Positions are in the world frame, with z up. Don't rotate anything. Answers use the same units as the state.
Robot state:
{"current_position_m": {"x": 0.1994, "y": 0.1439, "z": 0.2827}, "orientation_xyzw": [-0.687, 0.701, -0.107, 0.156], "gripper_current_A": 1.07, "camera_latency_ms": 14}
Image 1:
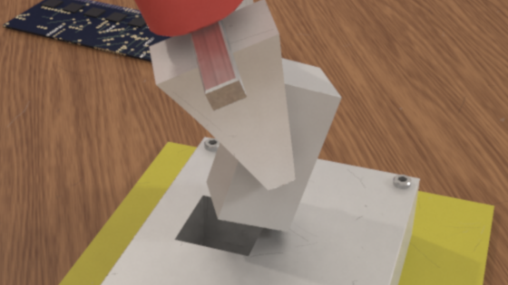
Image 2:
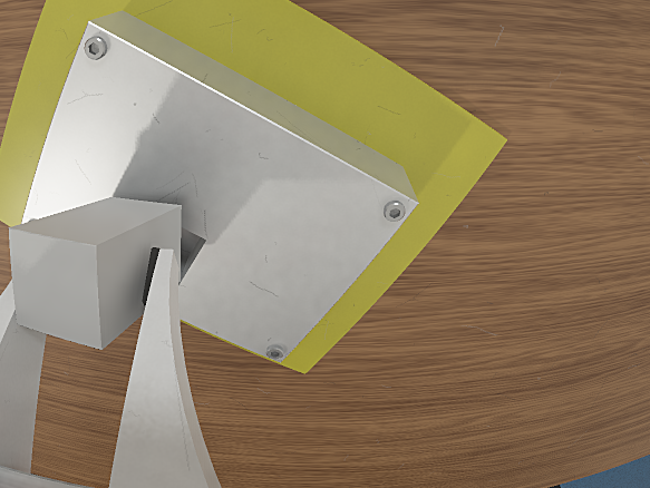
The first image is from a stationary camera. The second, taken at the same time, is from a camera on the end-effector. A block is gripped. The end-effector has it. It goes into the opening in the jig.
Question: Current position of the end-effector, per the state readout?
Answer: {"x": 0.1994, "y": 0.1439, "z": 0.2827}
